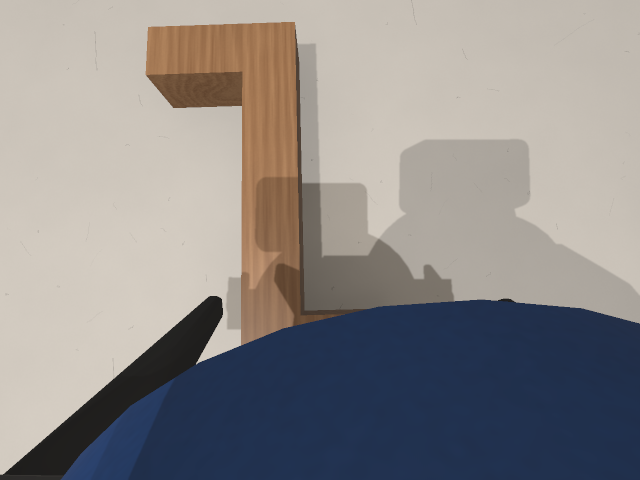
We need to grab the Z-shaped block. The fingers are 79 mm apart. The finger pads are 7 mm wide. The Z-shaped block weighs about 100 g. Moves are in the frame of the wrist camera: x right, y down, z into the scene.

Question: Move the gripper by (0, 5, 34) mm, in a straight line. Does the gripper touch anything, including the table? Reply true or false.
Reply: false

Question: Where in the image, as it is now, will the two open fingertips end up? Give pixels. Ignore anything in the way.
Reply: (248, 301) and (450, 303)

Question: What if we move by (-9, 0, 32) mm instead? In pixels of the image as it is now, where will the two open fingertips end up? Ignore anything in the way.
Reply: (222, 290) and (428, 291)

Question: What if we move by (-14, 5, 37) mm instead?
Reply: (213, 301) and (410, 303)
